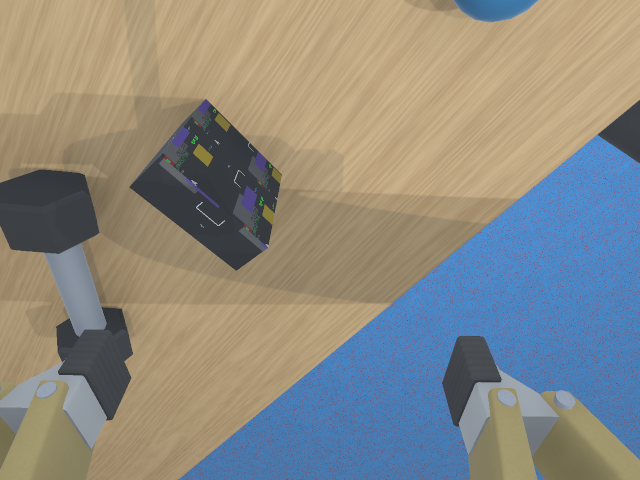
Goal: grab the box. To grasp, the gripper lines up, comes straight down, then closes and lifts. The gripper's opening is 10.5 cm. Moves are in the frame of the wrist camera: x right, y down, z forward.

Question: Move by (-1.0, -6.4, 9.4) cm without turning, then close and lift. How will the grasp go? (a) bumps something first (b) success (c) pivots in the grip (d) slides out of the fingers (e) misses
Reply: a

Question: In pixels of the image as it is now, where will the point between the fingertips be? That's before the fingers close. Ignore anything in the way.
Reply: (282, 193)

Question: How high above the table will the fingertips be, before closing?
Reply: 6.2 cm

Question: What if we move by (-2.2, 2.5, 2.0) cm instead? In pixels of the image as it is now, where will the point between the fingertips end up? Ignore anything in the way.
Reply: (231, 409)

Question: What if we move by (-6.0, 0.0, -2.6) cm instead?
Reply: (43, 388)

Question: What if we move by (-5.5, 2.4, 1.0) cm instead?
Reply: (128, 419)

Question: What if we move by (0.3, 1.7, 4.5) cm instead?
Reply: (302, 365)

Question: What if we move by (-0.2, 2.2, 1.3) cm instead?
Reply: (282, 409)

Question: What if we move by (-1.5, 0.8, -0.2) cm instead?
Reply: (238, 385)

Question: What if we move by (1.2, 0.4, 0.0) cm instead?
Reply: (322, 369)

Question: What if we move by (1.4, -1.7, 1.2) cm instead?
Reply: (327, 299)
